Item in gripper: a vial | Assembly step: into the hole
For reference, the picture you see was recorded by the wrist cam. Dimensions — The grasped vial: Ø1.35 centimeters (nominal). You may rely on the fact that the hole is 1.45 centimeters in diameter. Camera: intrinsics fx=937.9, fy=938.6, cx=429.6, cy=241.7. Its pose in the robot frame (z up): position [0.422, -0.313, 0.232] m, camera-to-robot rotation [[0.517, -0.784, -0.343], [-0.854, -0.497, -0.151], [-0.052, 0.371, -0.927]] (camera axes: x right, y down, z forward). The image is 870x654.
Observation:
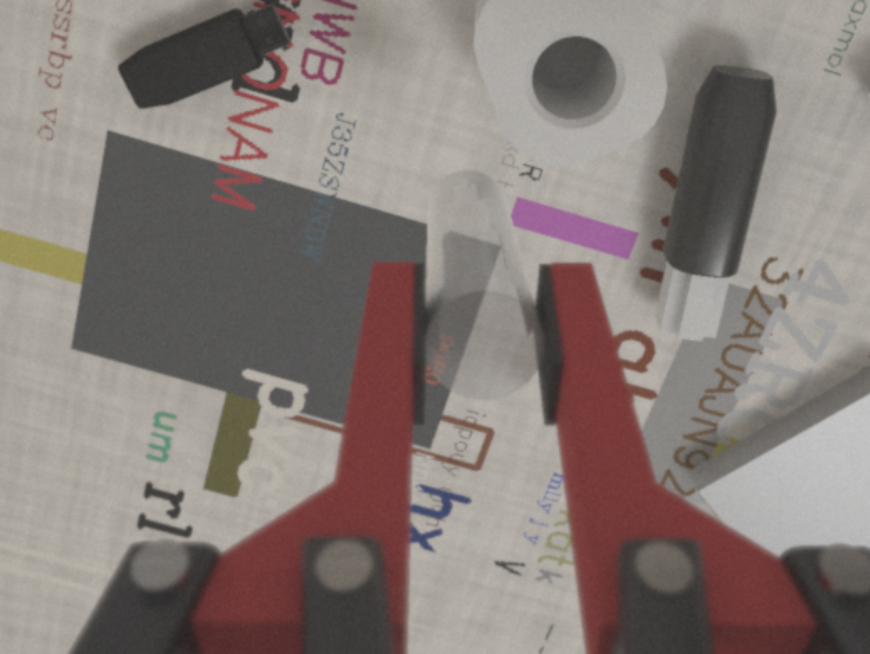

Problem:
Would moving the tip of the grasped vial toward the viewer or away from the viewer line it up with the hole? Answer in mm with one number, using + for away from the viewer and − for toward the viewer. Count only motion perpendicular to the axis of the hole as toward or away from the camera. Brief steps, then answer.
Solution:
Leading end at [467, 206], hole at [574, 80]
Gap along the axis ≈ 8.7 mm
Pushed straight in, it lands at [467, 190]
Its miss has a component of 93.2 px away from the viewer
Scale that way ≈ 5.52 px/mm
Offset = 93.2 / 5.52 = 16.9 mm
=> -16.9
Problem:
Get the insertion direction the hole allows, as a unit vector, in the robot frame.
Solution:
[0.00, 0.00, -1.00]
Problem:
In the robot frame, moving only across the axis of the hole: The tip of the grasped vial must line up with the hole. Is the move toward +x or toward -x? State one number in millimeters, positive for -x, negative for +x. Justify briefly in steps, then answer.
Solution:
Move to the right ≈ 21.1 mm, along [0.65, -0.76, 0.00]
Move away from the viewer ≈ -16.9 mm, along [-0.76, -0.65, 0.00]
x: 21.1 × 0.65 + -16.9 × -0.76 = 26.6 mm
=> -26.6
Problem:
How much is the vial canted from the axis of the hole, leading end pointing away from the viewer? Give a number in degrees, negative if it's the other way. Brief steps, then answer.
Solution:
If it were straight, the vial would be seen about 20° from end-on
It's seen about 16° from end-on
Its tail end leans 20 - 16 = 4° toward the viewer, so its leading end points away from the viewer
=> 4
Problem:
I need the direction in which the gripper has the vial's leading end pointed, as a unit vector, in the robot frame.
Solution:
[-0.08, 0.01, -1.00]
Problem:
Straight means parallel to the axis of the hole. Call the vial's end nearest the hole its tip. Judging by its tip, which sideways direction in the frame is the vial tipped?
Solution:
Left
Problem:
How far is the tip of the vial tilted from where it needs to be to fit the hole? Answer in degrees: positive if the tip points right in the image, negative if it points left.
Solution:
-3°
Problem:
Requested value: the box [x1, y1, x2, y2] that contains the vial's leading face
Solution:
[431, 172, 502, 240]
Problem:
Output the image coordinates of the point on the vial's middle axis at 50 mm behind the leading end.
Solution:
[481, 321]
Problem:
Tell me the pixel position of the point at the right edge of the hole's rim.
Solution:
[617, 73]
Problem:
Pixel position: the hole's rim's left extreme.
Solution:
[532, 86]
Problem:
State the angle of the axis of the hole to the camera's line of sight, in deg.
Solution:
13°
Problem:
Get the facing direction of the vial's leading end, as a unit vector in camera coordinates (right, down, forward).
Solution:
[0.00, -0.31, 0.95]
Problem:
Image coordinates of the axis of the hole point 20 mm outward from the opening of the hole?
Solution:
[587, 108]
